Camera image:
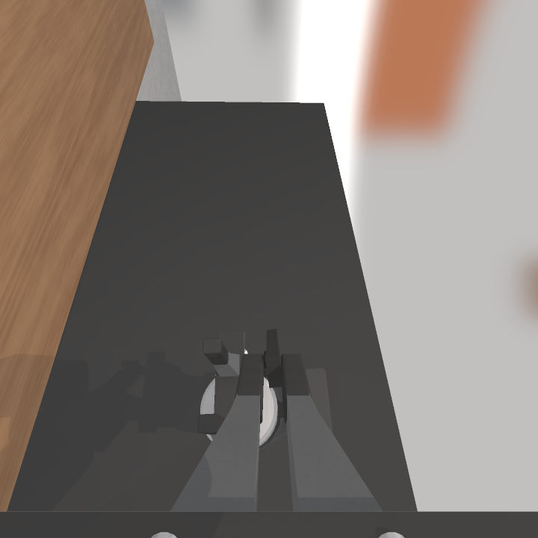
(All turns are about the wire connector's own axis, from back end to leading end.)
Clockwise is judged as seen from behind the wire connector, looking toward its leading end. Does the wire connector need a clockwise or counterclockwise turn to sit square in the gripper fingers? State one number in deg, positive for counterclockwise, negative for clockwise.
-7
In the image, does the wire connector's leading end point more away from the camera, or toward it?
away
